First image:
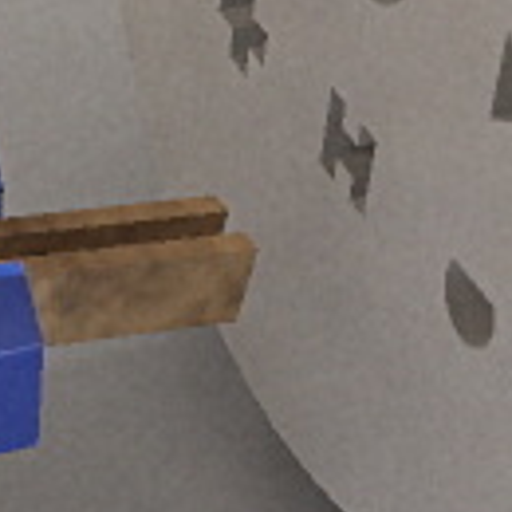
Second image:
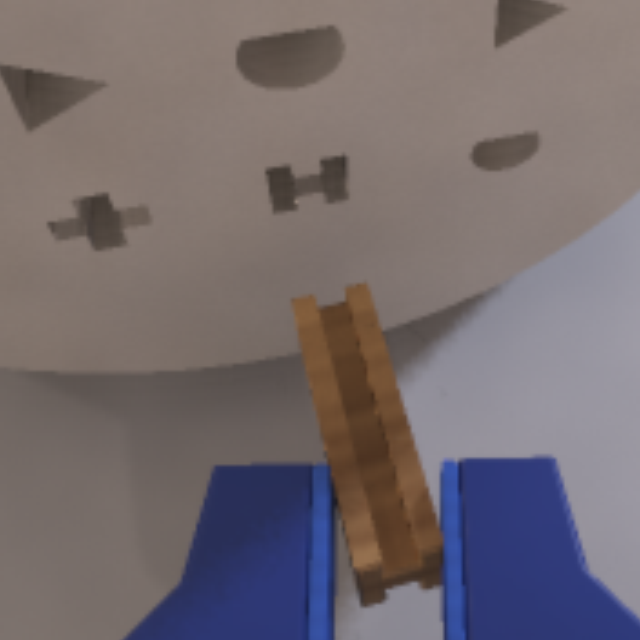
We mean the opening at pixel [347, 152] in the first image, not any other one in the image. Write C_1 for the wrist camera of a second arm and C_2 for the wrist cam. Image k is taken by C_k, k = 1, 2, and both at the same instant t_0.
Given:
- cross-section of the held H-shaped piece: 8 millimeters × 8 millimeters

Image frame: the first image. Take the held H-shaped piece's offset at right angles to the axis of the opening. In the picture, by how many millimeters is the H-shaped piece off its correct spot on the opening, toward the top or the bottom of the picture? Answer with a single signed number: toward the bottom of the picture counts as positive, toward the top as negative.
+7 mm
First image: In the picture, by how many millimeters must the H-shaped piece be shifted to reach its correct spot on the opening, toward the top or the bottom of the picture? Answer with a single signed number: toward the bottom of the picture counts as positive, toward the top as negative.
-7 mm
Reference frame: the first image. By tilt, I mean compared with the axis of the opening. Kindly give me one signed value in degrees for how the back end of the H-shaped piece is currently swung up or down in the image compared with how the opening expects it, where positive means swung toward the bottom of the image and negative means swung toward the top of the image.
-5°
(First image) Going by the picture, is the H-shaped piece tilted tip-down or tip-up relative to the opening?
tip-down
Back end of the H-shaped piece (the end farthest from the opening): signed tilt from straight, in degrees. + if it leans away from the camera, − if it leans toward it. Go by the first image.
-7°
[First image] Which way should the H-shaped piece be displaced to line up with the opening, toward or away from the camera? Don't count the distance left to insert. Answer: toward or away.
toward
